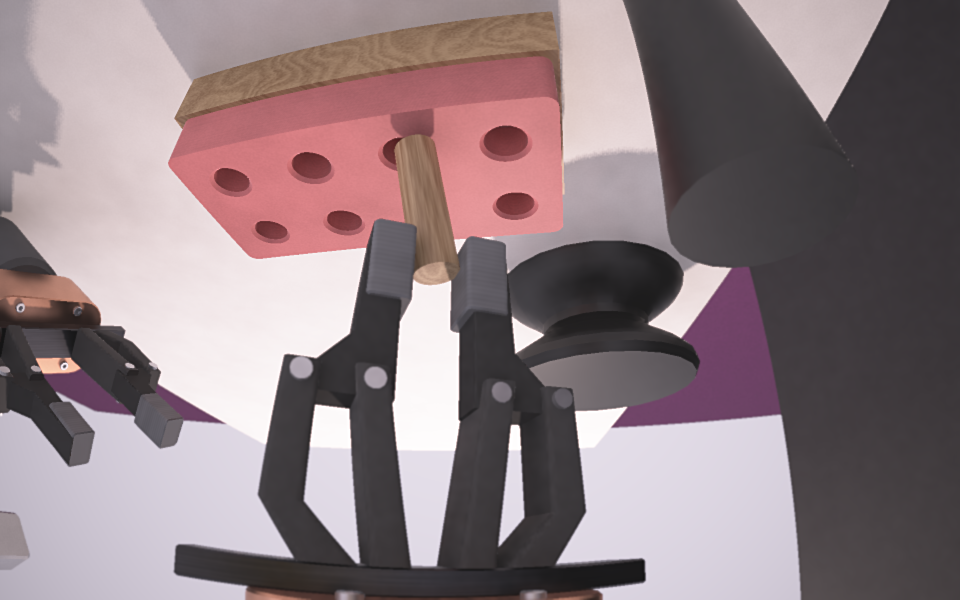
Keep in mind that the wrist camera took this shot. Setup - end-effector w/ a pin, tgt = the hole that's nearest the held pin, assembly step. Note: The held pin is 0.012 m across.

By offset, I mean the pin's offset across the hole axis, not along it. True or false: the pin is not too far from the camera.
True

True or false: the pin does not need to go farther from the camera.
False

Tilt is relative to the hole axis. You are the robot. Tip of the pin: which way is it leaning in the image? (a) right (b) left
b

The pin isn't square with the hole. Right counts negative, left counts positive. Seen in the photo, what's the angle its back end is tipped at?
-11°

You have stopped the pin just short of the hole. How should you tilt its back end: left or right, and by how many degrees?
Left, 11°

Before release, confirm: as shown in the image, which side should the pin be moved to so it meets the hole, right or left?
Left

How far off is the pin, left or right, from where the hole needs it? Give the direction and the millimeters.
3.2 mm right

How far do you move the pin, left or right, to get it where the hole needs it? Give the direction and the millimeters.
3.2 mm left
